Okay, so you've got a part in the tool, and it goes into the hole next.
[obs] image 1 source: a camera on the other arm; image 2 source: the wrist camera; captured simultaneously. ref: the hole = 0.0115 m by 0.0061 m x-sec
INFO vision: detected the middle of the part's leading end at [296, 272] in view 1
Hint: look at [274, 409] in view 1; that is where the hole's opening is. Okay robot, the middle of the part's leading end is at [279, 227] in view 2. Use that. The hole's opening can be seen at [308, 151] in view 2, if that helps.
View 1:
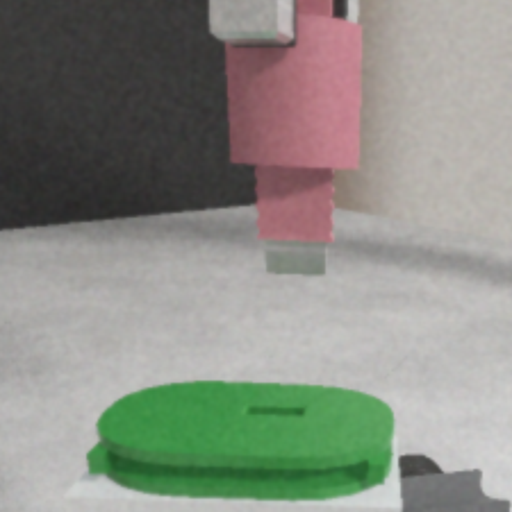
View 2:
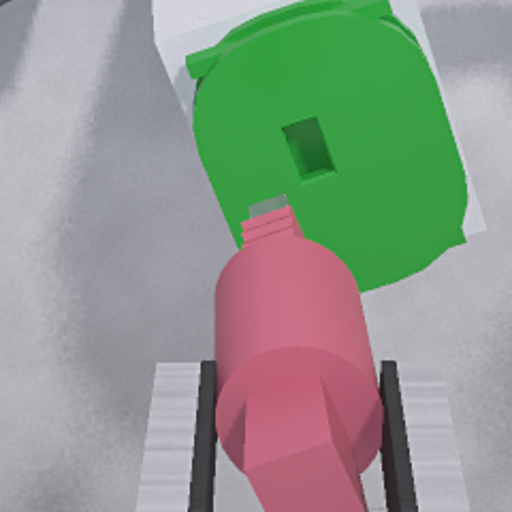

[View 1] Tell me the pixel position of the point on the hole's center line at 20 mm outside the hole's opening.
[272, 309]
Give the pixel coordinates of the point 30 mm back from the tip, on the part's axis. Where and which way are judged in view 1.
[294, 94]
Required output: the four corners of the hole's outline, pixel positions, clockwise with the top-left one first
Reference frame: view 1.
[248, 403], [304, 405], [301, 415], [244, 413]
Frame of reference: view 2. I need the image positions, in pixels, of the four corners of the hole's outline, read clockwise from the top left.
[281, 129], [314, 119], [334, 172], [301, 182]
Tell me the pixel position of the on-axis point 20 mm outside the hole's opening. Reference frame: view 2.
[319, 215]
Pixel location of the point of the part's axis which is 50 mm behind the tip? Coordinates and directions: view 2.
[307, 487]
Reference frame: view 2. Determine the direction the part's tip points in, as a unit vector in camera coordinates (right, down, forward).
[-0.06, -0.36, 0.93]
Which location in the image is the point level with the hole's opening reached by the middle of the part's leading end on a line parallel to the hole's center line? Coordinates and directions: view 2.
[270, 141]
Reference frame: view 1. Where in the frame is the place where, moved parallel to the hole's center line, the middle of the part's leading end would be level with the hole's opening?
[298, 401]
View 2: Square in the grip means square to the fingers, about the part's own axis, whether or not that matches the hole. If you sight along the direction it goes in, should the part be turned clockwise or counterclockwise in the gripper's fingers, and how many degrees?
Clockwise, 20 degrees
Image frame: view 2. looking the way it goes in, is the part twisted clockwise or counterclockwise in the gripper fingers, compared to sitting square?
counterclockwise
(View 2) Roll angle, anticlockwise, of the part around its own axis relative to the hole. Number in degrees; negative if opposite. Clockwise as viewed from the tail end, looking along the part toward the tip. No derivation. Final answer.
2
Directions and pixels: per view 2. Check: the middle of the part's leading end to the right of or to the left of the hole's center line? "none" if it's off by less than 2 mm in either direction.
Left
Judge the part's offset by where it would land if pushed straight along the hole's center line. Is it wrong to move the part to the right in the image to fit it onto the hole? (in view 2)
No
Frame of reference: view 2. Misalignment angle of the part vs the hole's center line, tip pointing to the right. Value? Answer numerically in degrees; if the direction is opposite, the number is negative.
0
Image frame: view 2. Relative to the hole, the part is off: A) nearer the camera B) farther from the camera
A
